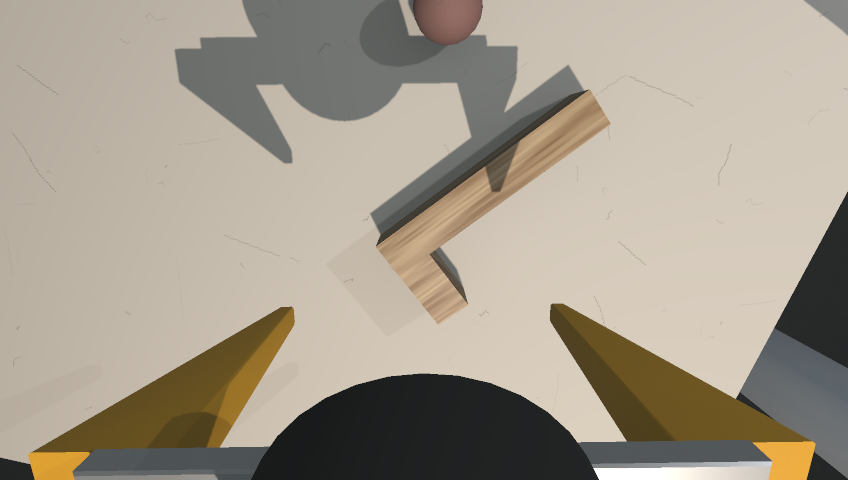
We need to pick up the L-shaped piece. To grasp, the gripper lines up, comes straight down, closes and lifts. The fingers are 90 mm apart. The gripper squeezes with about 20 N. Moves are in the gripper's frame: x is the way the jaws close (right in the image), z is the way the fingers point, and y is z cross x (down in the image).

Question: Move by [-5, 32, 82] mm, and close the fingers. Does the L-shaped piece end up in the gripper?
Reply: No.
